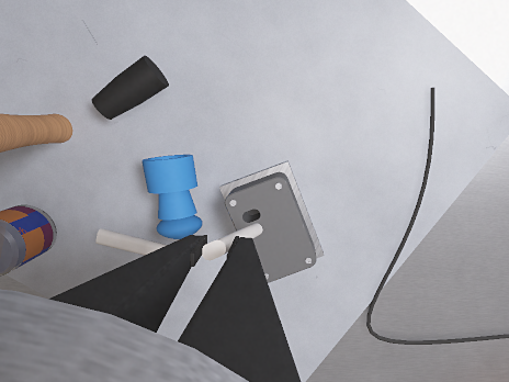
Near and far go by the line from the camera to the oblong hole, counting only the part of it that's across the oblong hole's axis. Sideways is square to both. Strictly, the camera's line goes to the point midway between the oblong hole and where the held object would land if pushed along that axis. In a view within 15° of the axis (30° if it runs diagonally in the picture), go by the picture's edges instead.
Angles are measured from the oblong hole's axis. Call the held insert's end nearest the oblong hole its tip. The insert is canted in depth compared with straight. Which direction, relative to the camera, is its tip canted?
Away from the camera
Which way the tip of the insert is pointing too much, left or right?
It points too much to the right.
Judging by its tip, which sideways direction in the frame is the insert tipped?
Right
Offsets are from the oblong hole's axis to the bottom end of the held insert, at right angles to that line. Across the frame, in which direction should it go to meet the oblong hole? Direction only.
left
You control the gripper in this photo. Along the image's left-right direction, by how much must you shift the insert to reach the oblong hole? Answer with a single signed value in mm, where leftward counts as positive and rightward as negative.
+4 mm
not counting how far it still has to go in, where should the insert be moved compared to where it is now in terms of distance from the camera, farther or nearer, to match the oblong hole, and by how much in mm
farther, 2 mm
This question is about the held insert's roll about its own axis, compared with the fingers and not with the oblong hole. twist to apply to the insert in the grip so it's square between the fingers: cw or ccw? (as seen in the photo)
cw
